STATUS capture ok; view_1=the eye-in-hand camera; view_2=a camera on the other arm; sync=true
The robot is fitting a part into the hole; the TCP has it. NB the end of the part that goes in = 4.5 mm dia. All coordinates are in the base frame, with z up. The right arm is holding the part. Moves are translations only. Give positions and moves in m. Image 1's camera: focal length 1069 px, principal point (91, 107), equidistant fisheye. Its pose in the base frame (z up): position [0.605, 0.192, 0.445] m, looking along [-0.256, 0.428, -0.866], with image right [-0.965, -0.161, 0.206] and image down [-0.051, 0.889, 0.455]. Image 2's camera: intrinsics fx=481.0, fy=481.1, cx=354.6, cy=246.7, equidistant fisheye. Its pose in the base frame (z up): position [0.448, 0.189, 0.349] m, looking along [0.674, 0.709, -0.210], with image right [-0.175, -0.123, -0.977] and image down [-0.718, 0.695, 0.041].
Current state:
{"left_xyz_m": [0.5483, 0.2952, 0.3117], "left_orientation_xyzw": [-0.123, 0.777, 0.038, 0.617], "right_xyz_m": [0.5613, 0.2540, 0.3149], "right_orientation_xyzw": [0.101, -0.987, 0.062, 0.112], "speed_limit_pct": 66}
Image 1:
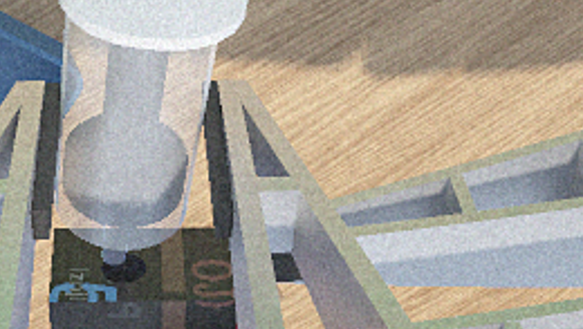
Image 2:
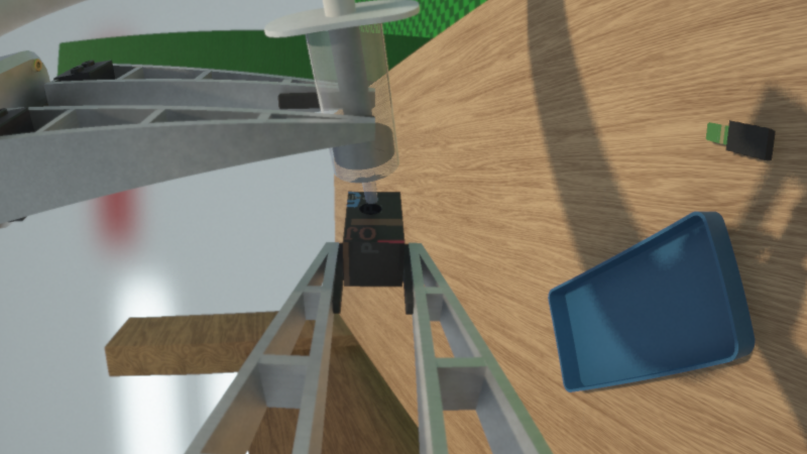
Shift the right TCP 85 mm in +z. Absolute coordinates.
[0.5613, 0.2540, 0.3999]
